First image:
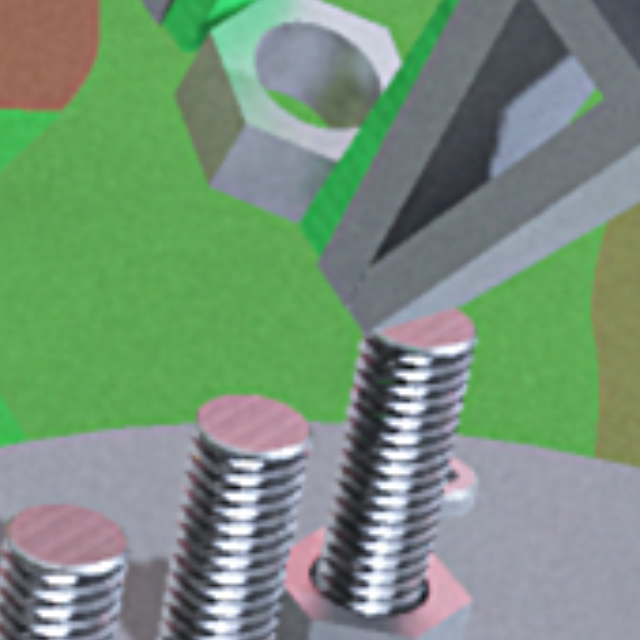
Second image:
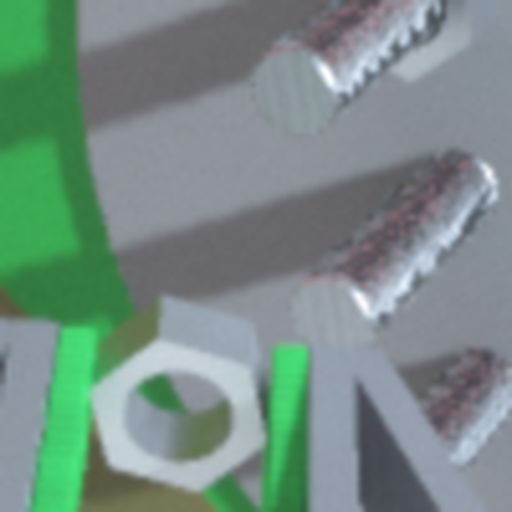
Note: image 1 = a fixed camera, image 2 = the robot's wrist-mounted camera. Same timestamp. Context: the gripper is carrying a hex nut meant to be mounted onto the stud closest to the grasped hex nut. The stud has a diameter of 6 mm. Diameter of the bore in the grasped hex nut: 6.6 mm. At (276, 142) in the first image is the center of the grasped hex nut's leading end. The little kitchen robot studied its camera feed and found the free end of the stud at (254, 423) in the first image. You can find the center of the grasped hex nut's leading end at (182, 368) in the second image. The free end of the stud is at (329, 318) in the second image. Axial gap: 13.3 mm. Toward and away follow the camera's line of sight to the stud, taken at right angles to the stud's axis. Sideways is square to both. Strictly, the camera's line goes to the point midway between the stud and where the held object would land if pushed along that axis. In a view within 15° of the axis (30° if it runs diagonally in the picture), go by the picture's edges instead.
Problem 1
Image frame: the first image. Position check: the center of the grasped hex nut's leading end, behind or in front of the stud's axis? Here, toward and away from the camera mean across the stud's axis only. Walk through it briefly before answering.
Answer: The first image: leading end at (276, 142), stud at (254, 423)
The second image: leading end at (182, 368), stud at (329, 318)
Let g be the gap along the axis, d the offset away from the first image's camera, and s the offset to the right in the first image
s ≈ -1.3 mm
In the first image it looks 13.5 mm out along the axis: 0.87 g + 0.5 d = 13.5
In the second image it looks -4.2 mm across the axis (right is positive): -0.98 d + 0.21 s = -4.2
Solving: g = 13.2 mm, d = 4.0 mm
=> Behind
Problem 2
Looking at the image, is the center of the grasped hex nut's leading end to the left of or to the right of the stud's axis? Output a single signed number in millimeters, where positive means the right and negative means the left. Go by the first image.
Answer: -1.3
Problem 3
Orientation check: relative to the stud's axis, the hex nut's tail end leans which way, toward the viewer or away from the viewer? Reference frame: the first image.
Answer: Toward
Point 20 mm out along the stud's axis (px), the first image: (320, 56)
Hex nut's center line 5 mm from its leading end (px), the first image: (317, 76)
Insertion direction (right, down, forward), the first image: [-0.11, 0.84, 0.53]
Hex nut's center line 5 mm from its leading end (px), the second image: (178, 416)
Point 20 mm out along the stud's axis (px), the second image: (184, 465)
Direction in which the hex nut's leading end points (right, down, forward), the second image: [0.06, -0.58, 0.81]
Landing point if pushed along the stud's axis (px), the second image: (279, 276)
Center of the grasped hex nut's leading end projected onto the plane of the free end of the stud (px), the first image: (235, 379)
